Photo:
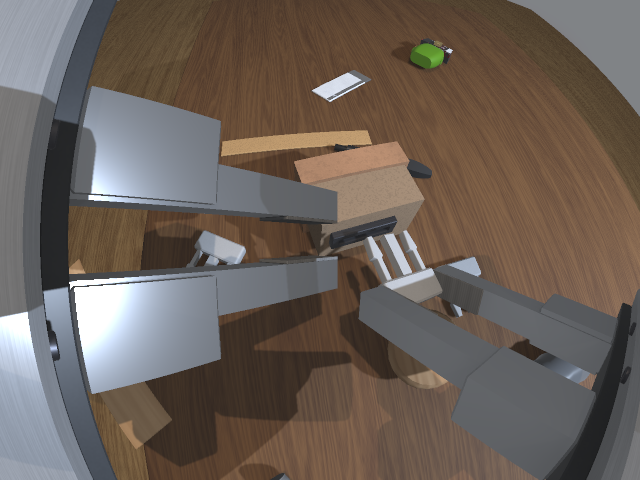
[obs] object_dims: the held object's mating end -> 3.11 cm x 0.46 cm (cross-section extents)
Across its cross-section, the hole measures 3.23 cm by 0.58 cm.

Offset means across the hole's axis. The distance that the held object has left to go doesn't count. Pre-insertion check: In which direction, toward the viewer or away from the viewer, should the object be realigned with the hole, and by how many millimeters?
Away from the viewer, 16.6 mm

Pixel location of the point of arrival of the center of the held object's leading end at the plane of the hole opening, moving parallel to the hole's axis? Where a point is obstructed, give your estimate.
(377, 216)

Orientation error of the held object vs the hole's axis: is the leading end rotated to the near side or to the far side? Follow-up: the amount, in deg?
3° to the near side

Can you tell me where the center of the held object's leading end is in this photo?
(385, 235)

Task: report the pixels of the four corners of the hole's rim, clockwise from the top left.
(338, 240), (390, 226), (388, 230), (337, 245)

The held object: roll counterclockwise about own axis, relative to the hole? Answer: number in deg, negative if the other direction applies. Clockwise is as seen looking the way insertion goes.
-21

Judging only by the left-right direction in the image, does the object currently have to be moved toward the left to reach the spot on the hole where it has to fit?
Yes

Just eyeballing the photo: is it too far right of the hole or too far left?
It's too far right.

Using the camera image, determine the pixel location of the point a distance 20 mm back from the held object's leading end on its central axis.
(403, 270)

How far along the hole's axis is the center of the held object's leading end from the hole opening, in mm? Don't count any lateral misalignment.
11.6 mm

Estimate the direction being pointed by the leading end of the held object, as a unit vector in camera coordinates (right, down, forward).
[-0.35, -0.86, 0.37]

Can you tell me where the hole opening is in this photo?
(364, 235)

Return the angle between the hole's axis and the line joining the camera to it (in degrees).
68

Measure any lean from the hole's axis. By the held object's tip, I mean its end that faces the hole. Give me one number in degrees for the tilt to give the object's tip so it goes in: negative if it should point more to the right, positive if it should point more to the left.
-2°

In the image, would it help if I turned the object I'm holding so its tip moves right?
Yes
